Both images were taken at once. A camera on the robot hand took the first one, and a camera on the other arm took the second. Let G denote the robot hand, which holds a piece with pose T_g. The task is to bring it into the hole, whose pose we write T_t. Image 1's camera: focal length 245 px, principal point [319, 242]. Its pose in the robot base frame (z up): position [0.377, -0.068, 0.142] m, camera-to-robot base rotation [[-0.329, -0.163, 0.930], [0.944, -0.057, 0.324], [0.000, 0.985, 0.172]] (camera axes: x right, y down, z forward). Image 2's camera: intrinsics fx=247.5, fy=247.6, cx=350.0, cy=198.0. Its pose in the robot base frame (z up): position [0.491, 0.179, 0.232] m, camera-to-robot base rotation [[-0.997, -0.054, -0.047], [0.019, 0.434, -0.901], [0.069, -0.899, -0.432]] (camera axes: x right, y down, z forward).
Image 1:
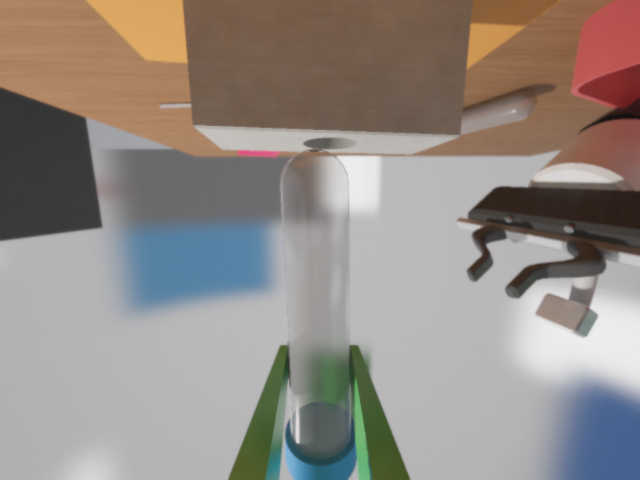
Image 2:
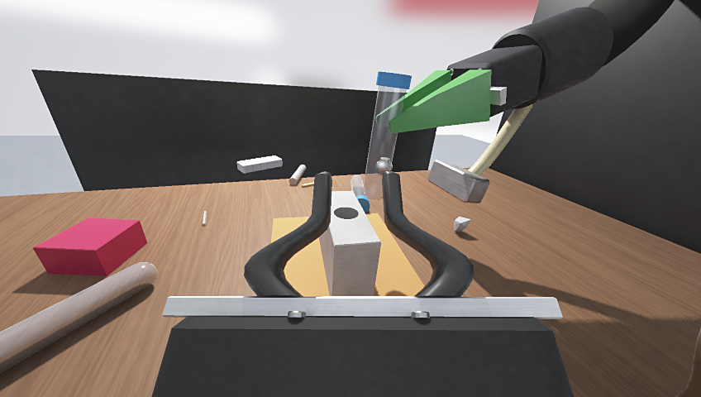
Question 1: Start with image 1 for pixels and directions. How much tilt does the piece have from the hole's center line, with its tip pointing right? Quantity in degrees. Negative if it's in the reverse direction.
-1
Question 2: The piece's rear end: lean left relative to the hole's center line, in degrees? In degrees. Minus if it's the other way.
-1
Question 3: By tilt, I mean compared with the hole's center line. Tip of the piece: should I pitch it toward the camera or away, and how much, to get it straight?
Toward, 2°
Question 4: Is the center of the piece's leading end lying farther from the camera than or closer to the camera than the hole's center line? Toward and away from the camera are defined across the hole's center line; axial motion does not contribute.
Closer
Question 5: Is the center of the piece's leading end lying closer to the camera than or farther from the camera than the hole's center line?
Closer
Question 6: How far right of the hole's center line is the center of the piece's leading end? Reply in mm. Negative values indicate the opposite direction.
-6
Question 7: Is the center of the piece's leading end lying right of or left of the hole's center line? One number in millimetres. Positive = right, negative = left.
-6
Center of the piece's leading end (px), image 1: [314, 150]
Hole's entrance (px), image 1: [329, 144]
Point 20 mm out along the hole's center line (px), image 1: [329, 190]
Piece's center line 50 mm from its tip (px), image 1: [317, 297]
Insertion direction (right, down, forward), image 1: [0.00, -0.99, -0.17]
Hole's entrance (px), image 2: [346, 212]
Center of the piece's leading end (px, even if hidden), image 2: [372, 199]
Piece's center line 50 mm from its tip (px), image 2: [381, 150]
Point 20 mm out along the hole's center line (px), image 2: [347, 193]
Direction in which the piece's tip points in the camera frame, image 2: [-0.12, 0.89, 0.44]
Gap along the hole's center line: 8 mm
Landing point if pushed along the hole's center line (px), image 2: [372, 206]
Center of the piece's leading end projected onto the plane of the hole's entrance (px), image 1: [314, 123]
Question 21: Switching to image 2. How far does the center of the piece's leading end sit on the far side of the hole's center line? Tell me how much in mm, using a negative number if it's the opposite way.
18
